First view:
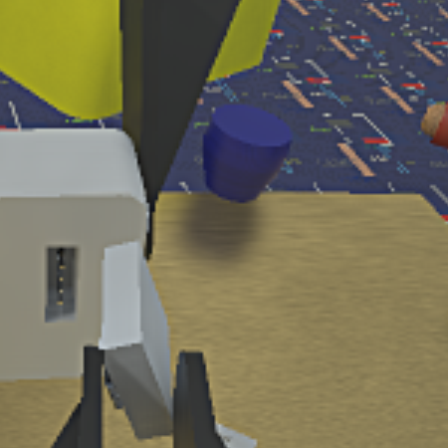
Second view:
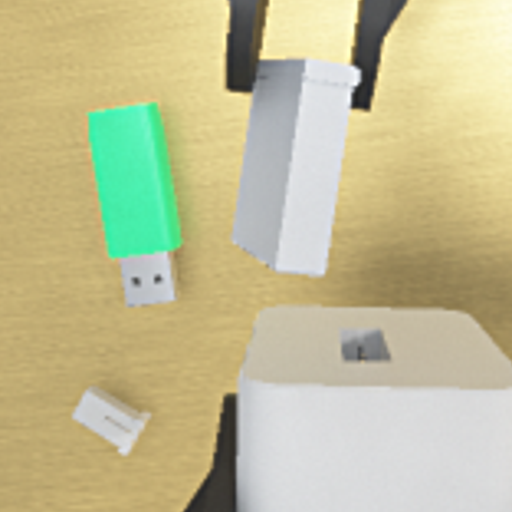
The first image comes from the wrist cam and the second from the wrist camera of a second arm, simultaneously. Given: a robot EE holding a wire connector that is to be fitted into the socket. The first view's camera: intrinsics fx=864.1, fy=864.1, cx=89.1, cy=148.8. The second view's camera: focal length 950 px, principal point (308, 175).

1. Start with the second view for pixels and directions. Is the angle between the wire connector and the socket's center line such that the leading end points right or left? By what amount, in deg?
left, 7°

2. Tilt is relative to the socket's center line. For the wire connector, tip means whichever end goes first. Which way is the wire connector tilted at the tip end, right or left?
Left

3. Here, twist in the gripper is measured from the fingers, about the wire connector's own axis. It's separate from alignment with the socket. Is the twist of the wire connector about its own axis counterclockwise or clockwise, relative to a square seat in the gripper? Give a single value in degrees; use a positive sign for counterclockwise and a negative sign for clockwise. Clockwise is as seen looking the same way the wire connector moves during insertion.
20

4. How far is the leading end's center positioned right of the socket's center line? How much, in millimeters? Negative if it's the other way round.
-10.8

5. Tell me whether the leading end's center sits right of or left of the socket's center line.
left

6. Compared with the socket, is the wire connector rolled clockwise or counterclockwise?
counterclockwise

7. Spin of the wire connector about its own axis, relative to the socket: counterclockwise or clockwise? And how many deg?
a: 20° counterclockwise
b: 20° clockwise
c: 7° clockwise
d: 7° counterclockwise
a

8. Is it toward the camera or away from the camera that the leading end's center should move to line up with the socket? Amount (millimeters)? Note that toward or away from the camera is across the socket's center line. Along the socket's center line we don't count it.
away, 11.0 mm

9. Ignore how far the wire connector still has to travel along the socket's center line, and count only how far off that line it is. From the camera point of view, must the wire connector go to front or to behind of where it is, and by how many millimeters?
To behind, 11.0 mm
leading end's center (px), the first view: (136, 284)
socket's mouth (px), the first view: (62, 285)
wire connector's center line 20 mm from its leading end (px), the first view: (139, 382)
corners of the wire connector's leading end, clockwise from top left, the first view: (104, 246), (138, 239), (167, 320), (135, 326)
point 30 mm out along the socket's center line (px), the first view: (75, 426)
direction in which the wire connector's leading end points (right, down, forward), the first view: [0.03, -0.56, 0.83]
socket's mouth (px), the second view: (363, 343)
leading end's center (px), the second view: (274, 258)
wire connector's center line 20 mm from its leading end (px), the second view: (300, 81)
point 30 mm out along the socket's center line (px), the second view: (369, 101)
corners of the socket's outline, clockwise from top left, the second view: (338, 327), (381, 329), (392, 362), (342, 360)
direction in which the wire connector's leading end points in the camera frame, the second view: [-0.15, 0.99, 0.06]
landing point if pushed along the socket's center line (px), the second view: (272, 363)
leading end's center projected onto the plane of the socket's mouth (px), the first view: (127, 236)
